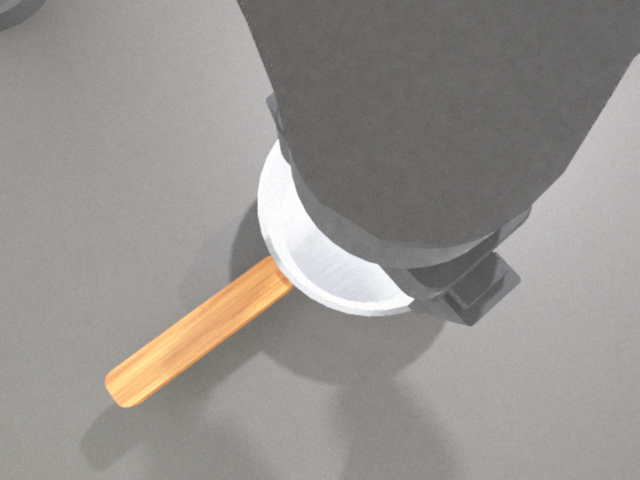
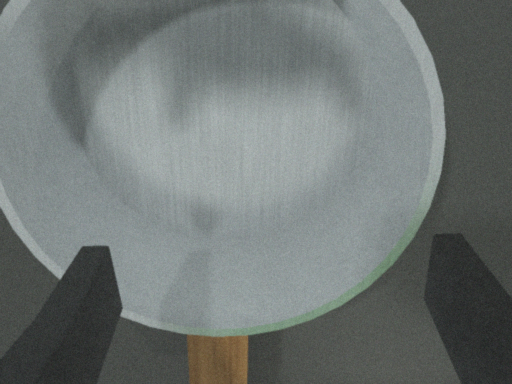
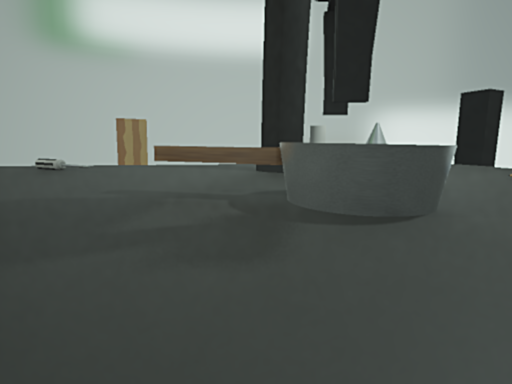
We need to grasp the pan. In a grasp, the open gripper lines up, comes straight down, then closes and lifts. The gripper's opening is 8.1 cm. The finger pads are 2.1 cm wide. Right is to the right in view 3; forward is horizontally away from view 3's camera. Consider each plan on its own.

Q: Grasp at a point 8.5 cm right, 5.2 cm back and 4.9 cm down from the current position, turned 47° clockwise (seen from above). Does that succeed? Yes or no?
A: No

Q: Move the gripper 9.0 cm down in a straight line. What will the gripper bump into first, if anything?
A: The pan
